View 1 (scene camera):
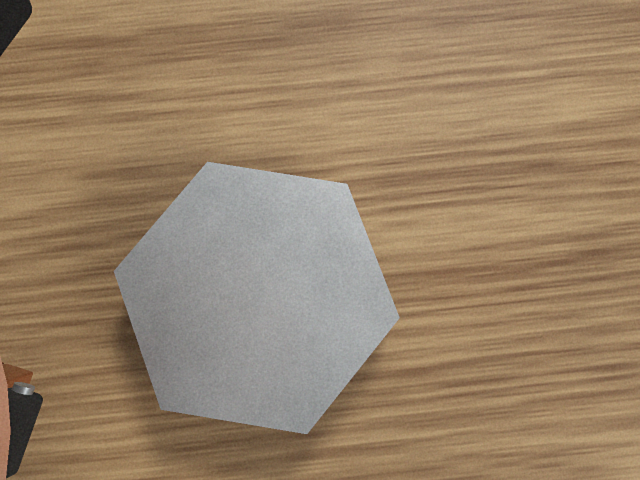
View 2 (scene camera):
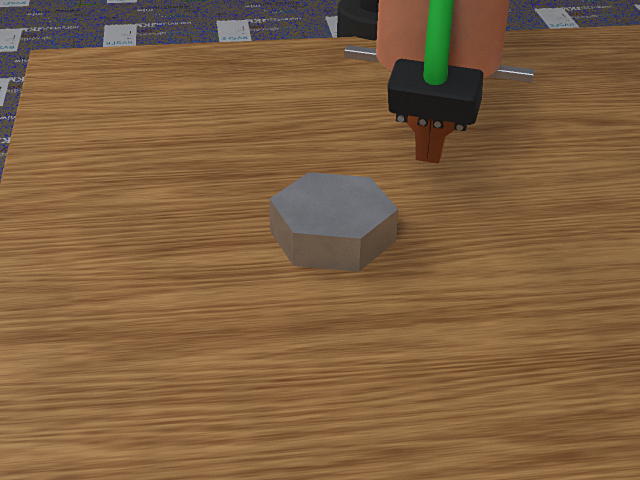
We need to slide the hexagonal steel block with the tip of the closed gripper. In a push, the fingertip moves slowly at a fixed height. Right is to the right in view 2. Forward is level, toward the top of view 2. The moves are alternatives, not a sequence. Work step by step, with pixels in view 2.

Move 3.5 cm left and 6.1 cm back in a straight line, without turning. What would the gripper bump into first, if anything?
Path of the gripper's tip: (429, 156) to (383, 203)
Height above the table: 4.9 cm to 4.9 cm
Nothing is in the way.
Answer: Nothing

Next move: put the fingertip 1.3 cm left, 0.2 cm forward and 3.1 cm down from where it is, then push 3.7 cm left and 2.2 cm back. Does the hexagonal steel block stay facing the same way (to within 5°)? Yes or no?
Center of mass: (333, 220)
Path: (406, 192) to (356, 208)
The line of the push goes through the center of mass.
That leaves almost no lever to turn it.
Answer: Yes

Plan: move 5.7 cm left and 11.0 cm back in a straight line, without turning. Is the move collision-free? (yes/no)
Path of the gripper's tip: (429, 156) to (352, 247)
Height above the table: 4.9 cm to 4.9 cm
Nothing is in the way.
Answer: yes

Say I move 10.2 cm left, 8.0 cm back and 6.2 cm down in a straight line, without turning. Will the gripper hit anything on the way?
Path of the gripper's tip: (429, 156) to (281, 295)
Height above the table: 4.9 cm to -1.3 cm
After 5.1 cm, a finger hits the hexagonal steel block at (375, 209).
Answer: Yes.

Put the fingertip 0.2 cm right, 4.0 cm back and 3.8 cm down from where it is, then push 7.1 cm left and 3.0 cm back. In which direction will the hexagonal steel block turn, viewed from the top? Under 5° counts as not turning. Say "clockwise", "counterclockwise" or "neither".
Center of mass: (333, 220)
Path: (433, 233) to (331, 257)
Looking along the push, its line passes 3.7 cm left of the center of mass.
Pushing on the left turns it clockwise.
Answer: clockwise
